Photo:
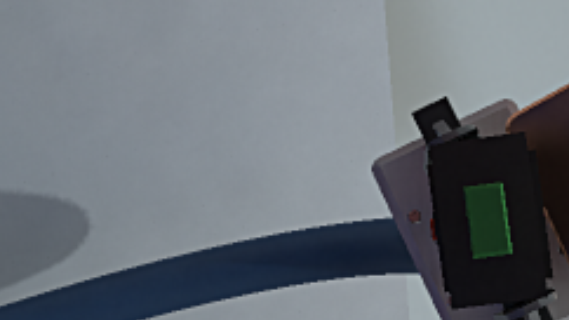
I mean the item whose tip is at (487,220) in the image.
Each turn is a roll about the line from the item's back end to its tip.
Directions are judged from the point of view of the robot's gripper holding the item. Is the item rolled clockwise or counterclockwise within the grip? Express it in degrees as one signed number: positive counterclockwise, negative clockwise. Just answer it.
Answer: +18
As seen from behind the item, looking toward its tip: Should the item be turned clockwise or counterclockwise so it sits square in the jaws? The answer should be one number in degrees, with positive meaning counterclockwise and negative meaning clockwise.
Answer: -18
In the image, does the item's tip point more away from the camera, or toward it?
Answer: Toward
